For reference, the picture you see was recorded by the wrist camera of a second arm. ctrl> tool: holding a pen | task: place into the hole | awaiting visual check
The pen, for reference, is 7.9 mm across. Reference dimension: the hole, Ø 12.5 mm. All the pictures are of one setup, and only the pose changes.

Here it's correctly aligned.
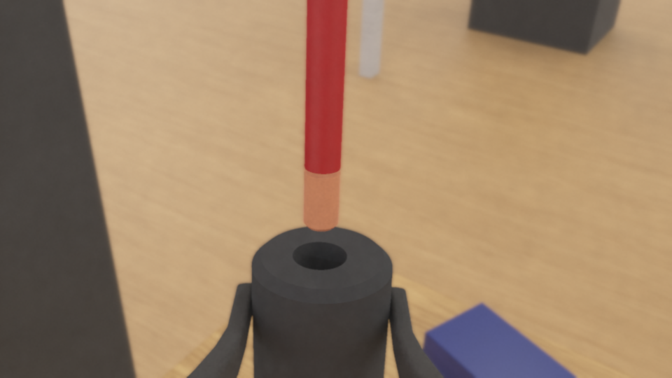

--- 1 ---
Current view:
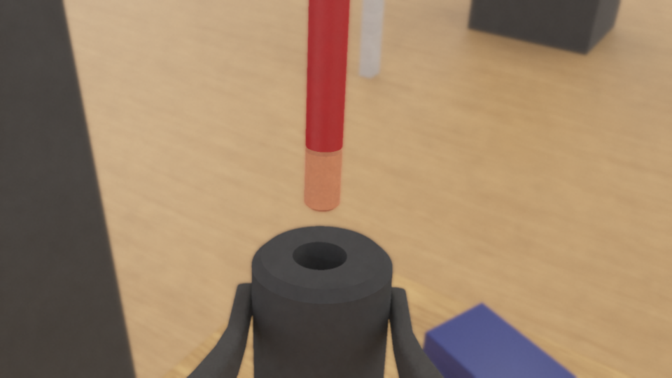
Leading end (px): [321, 205]
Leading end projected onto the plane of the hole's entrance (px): [320, 258]

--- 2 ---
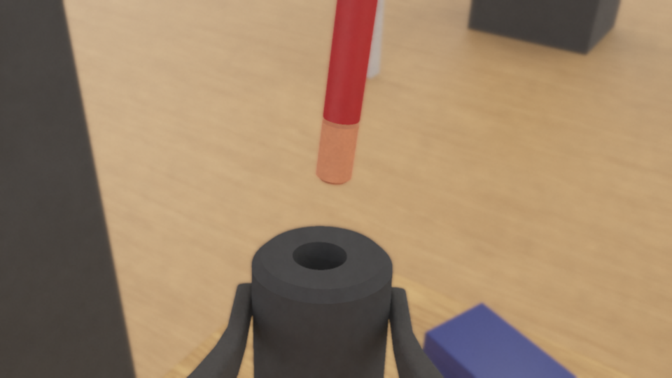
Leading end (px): [333, 179]
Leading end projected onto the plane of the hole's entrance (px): [330, 253]

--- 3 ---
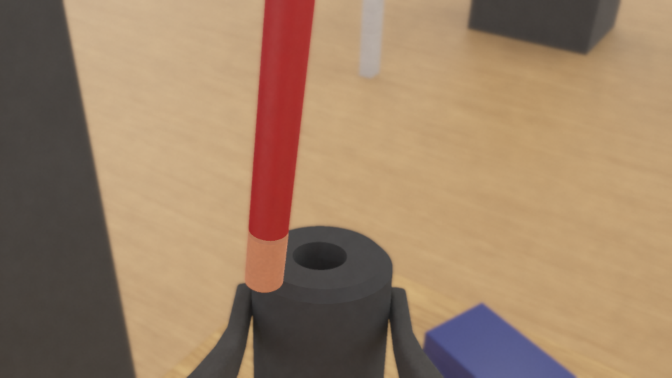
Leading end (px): [263, 282]
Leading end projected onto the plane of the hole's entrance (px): [263, 290]
